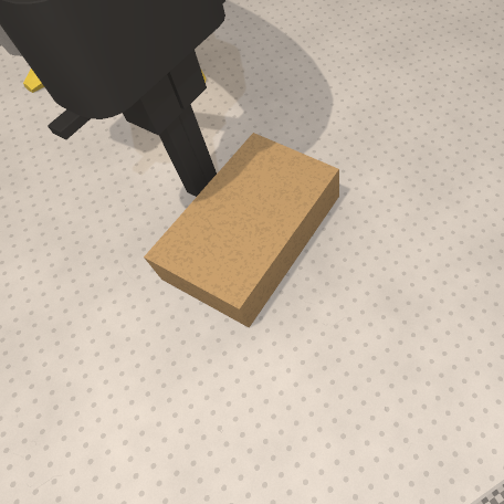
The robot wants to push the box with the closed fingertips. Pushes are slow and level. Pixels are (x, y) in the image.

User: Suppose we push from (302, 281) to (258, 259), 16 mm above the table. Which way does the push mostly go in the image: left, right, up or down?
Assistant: left

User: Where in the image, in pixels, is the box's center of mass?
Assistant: (251, 223)

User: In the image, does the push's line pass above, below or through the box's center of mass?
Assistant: Below it

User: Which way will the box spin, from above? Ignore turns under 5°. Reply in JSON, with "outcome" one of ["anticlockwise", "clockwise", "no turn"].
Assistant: {"outcome": "clockwise"}
